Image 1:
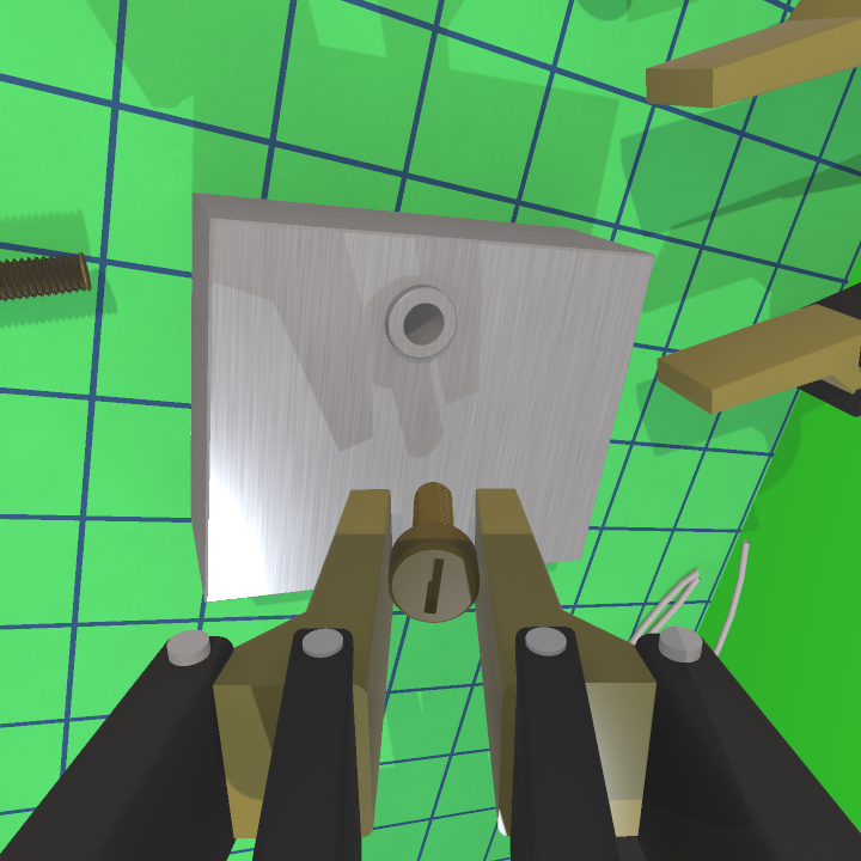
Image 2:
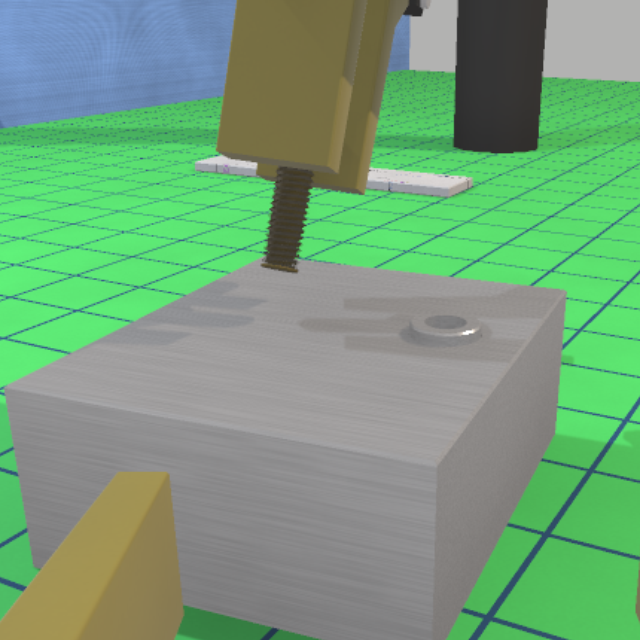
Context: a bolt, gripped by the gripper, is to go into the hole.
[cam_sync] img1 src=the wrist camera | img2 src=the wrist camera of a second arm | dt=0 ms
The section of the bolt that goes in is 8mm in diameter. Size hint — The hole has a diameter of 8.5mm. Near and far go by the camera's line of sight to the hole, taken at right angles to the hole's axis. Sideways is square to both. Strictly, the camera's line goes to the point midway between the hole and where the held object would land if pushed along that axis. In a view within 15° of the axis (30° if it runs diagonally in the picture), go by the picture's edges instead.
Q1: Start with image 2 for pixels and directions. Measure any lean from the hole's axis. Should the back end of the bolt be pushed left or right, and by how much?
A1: Left, 10°
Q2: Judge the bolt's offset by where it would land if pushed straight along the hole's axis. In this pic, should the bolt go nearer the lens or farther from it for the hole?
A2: Nearer
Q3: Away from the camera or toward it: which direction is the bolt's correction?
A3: Toward the camera.
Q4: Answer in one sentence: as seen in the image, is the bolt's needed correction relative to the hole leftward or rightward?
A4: Its needed correction is rightward.
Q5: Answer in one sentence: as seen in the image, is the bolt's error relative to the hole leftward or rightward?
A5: Its error is leftward.
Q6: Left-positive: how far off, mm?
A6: 33 mm
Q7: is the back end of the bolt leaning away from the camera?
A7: yes
